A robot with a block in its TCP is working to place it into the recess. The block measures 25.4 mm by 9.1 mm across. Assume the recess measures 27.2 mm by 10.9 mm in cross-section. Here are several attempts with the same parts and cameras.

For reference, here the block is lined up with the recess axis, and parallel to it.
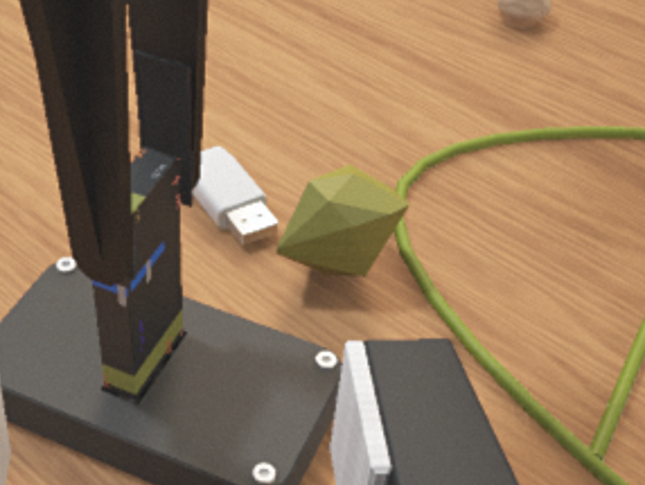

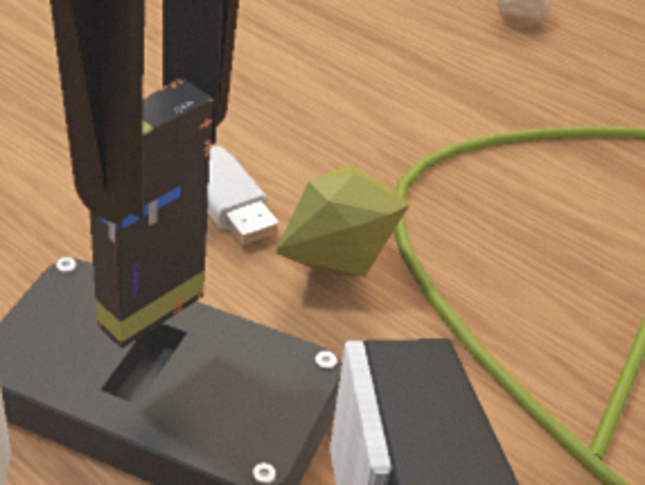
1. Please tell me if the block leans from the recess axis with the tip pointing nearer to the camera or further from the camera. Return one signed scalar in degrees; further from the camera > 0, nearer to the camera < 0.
1
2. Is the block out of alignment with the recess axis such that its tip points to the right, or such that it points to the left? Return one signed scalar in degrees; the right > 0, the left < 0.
-2
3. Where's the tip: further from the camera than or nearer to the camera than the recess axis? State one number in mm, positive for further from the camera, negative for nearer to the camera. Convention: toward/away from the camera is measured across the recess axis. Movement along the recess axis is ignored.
-5
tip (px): [151, 312]

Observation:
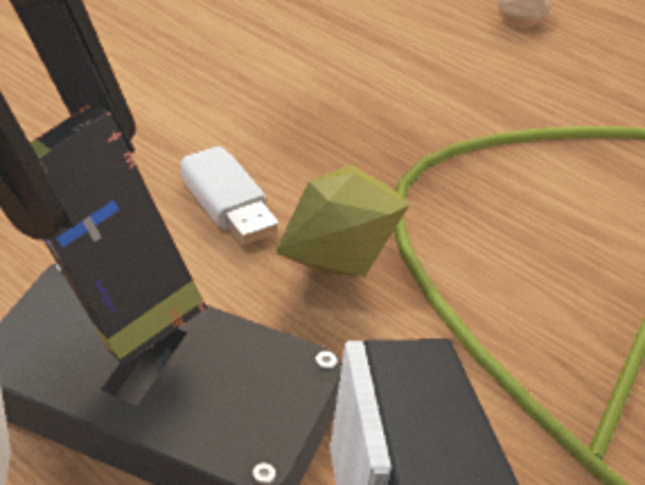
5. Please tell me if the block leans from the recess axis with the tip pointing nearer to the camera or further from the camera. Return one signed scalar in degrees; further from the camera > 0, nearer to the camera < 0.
-9
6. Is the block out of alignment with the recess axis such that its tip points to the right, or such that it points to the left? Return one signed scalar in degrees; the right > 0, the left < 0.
20
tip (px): [158, 329]

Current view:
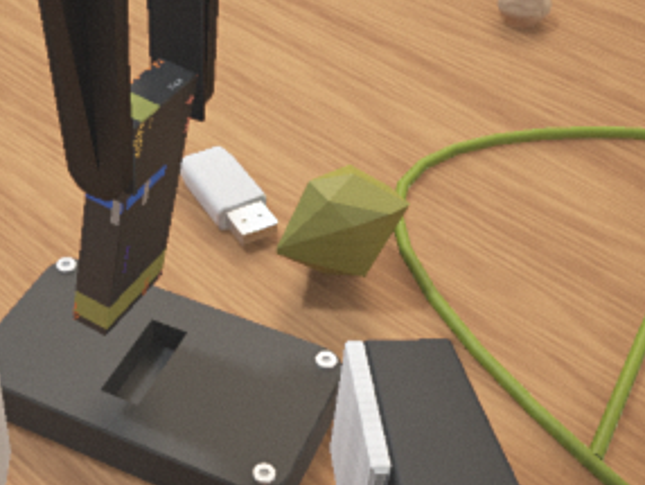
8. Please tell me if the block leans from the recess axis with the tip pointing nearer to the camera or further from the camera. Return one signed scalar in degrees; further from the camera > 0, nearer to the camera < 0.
0
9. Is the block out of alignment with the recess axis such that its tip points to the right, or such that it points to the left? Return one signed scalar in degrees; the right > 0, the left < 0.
-9
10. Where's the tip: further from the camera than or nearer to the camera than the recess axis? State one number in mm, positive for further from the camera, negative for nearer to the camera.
0
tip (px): [118, 297]

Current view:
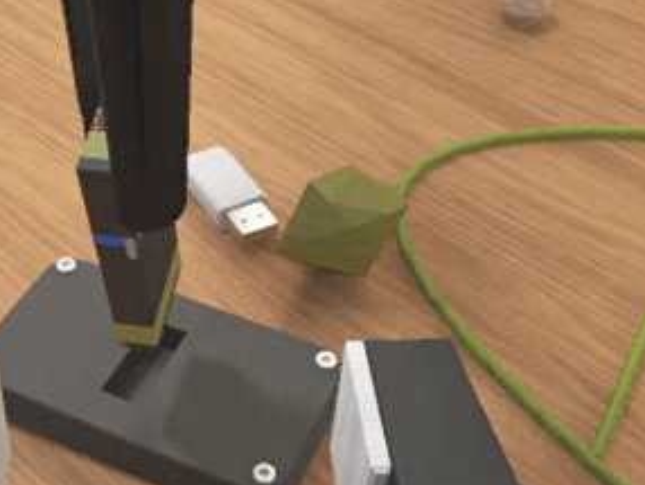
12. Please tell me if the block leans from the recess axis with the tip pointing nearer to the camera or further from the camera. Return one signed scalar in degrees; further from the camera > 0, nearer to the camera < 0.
7
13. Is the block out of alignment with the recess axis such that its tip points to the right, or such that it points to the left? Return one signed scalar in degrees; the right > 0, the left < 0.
5
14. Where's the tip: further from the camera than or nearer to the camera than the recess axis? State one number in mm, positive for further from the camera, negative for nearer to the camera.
-5
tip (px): [151, 305]

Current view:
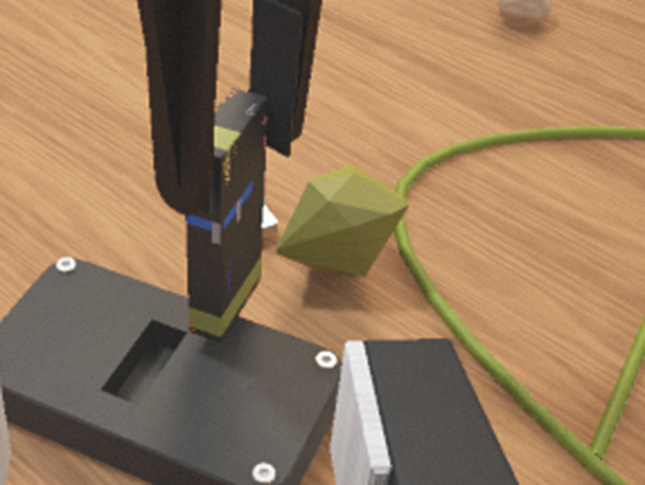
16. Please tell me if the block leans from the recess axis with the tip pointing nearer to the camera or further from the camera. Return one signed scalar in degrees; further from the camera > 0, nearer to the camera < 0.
-1
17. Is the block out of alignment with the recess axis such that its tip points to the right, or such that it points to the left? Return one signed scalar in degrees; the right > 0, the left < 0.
0
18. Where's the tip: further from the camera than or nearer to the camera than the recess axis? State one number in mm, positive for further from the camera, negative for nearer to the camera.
13
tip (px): [225, 306]
